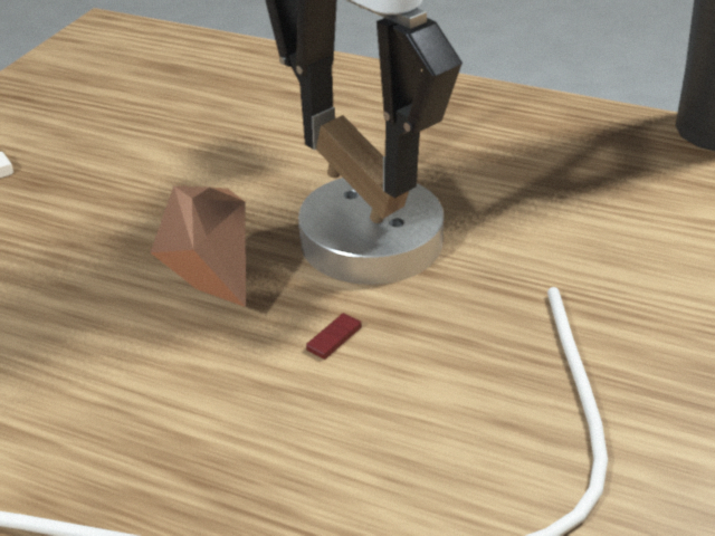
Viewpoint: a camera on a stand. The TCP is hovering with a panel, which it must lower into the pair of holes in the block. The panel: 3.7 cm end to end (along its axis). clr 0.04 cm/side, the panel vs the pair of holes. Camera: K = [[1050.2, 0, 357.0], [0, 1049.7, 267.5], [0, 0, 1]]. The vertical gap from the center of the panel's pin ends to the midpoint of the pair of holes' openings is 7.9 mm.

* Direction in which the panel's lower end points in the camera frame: [-0.16, 0.57, 0.81]
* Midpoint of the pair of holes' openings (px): [373, 208]
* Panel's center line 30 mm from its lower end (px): [363, 162]
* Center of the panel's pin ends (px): [354, 195]

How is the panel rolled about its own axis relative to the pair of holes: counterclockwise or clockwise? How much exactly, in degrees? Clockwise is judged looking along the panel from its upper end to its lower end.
Clockwise, 1°

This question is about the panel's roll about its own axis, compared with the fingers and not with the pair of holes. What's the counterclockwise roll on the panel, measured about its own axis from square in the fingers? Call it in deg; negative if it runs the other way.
-1

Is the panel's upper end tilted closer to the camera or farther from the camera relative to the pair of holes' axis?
Closer
